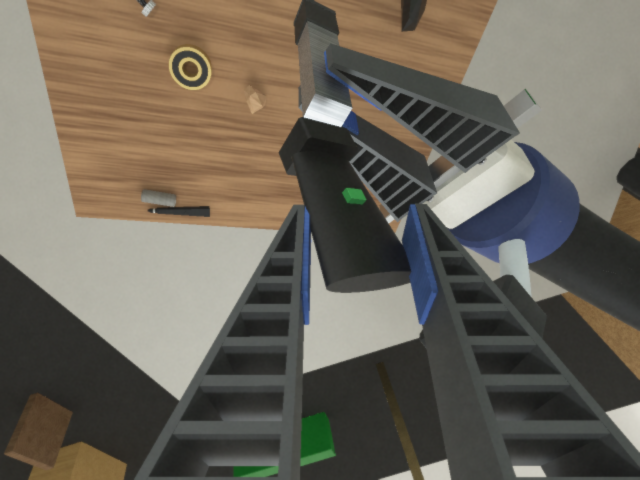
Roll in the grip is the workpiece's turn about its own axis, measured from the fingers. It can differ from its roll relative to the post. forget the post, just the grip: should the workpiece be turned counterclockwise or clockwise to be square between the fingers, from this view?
counterclockwise
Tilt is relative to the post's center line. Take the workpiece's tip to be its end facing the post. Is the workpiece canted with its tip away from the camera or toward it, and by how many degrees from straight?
Tip toward the camera, 8°
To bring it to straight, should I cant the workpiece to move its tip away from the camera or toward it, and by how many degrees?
Tip away from the camera, 8°
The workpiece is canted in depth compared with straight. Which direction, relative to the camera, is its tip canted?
Toward the camera
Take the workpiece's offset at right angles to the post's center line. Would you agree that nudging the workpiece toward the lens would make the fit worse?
Yes
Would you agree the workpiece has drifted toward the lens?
Yes
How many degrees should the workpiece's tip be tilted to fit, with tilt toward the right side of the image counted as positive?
15°
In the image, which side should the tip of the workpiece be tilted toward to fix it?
Right
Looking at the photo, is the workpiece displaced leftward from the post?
Yes
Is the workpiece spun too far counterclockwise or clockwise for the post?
Clockwise
